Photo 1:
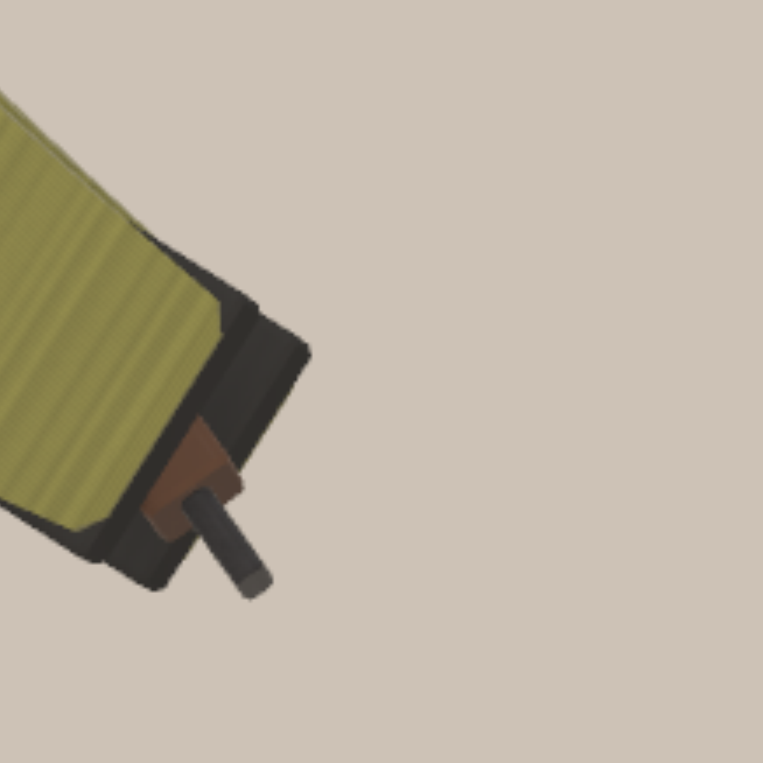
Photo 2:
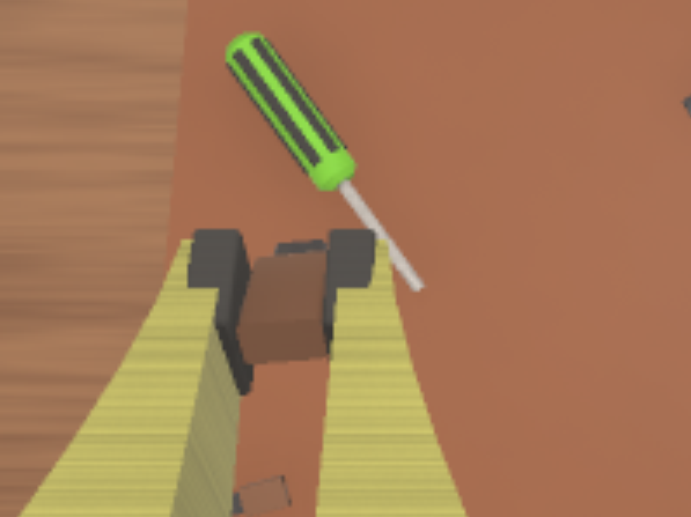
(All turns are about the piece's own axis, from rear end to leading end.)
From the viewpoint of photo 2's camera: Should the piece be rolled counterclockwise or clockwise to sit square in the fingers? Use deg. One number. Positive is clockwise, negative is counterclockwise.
+6
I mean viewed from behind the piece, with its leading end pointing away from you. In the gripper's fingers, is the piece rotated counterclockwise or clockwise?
counterclockwise
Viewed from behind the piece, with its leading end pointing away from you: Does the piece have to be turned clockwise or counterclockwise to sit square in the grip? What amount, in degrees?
clockwise, 6°
